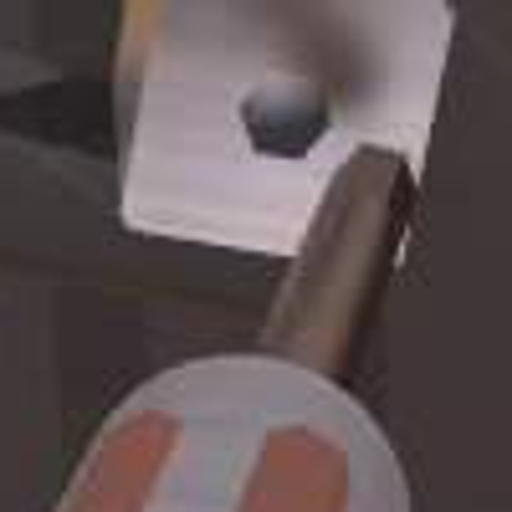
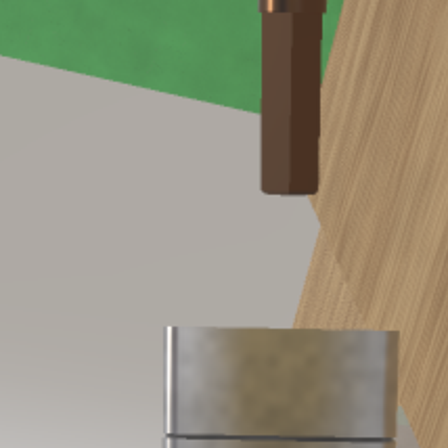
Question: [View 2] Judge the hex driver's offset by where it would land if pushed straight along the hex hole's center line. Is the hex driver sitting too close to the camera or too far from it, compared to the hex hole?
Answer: Too far
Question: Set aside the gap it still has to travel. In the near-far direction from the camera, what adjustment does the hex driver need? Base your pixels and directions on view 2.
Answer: Move it nearer the camera.
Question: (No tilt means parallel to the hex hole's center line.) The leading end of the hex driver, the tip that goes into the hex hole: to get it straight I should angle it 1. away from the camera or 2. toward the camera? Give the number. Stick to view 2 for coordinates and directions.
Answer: 2
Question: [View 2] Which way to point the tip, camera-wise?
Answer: Toward the camera.
